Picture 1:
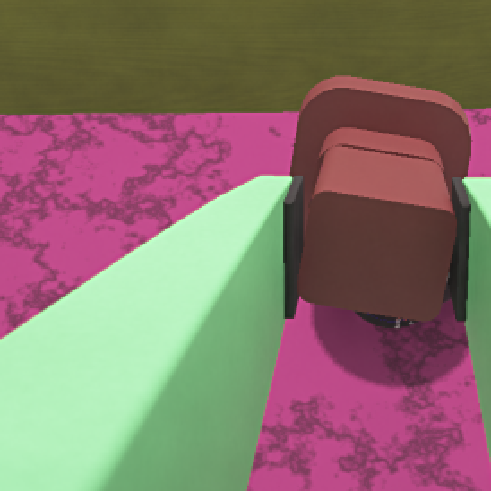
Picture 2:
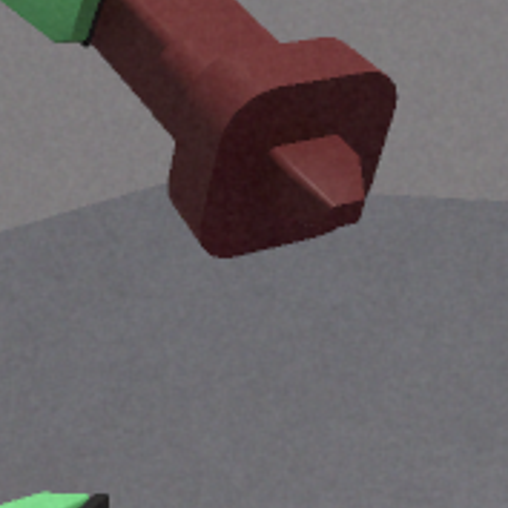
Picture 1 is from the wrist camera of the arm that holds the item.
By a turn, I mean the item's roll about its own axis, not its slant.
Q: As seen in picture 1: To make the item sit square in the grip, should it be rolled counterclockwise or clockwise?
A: counterclockwise
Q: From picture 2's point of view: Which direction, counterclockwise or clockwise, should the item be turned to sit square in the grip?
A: clockwise
